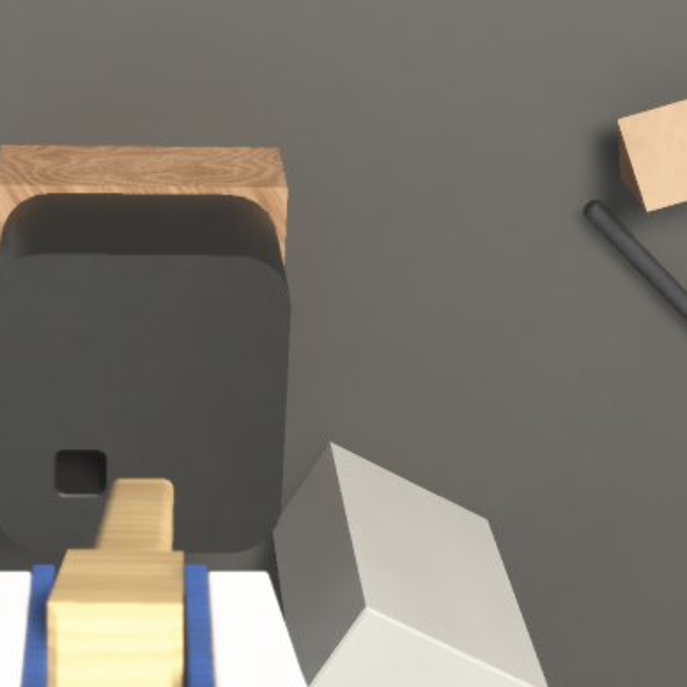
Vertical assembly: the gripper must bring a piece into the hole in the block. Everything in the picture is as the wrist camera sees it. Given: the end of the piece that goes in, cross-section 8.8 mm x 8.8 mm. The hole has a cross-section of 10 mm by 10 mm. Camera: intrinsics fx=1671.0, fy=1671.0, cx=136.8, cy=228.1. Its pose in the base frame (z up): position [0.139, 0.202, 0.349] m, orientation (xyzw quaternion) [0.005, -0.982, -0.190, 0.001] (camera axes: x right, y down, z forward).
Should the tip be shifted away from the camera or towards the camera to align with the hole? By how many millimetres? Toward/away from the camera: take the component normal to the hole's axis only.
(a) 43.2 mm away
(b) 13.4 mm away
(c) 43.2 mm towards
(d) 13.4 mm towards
a
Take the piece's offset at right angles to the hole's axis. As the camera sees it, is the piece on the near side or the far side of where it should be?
the near side
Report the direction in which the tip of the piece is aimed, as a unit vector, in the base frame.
[-0.04, 0.37, -0.93]
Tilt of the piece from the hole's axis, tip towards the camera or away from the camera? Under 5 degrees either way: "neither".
away
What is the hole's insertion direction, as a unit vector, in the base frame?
[0.00, 0.00, -1.00]
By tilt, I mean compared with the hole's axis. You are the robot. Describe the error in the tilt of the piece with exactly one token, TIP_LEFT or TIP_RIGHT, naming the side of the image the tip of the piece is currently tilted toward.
TIP_RIGHT
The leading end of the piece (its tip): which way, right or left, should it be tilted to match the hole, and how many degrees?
Left, 3°
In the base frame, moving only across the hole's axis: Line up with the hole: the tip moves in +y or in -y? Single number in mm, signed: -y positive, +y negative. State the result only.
-42.9
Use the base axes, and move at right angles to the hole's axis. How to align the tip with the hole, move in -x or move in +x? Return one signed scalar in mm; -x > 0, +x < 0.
-11.5
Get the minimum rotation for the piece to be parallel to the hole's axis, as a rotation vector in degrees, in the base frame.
[-22, -2, 0]
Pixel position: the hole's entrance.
[80, 473]
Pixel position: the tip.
[142, 509]
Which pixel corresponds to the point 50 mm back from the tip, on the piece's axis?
[129, 585]
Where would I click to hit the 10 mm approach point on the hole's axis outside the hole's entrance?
[78, 500]
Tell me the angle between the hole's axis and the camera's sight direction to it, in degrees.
30 degrees
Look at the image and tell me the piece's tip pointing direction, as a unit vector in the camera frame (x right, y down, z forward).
[0.03, 0.00, 1.00]
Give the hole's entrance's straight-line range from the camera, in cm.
33.5 cm
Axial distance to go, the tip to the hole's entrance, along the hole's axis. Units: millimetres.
83.3 mm
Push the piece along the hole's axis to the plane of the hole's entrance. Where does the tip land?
[141, 275]
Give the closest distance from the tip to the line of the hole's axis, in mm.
44.5 mm
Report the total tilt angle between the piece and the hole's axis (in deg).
22 degrees
